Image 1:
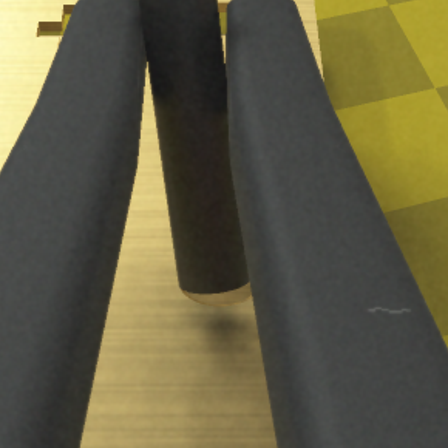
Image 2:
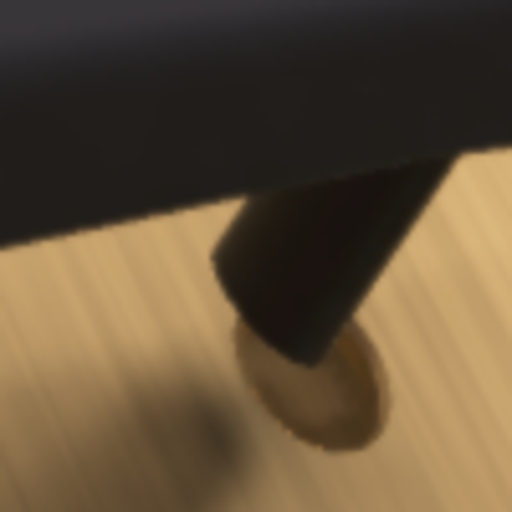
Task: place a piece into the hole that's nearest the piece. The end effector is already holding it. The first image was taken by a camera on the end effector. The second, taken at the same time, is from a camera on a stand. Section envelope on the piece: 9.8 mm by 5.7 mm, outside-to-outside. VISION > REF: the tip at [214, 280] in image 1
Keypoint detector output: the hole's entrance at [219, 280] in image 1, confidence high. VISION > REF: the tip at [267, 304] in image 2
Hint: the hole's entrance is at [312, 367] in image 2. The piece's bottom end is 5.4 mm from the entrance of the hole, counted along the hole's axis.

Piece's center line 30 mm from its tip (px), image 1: [187, 71]
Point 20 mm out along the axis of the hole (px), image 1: [222, 201]
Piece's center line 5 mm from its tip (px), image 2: [314, 233]
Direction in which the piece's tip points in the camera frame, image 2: [-0.46, 0.80, 0.38]
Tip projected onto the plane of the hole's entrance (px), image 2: [256, 367]
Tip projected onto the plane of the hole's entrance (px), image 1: [214, 300]
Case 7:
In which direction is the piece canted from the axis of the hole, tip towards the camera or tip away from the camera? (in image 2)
Towards
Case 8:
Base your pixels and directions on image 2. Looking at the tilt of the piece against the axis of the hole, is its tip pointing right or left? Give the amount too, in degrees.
Left, 20.5°
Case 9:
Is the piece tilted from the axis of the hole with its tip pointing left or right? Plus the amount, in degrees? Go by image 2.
Left, 20.5°
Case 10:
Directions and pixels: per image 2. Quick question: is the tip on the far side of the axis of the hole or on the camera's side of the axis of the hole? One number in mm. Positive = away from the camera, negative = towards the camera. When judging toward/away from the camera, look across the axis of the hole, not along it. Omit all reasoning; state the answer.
-1
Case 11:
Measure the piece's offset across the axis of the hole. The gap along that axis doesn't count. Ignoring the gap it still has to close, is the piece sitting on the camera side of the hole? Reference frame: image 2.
Yes
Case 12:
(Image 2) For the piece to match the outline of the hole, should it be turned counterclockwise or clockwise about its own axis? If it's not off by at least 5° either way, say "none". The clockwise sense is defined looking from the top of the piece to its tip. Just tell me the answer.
none
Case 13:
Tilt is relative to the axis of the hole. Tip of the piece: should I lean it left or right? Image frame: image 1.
Left.
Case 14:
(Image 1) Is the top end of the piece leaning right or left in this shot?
Left.
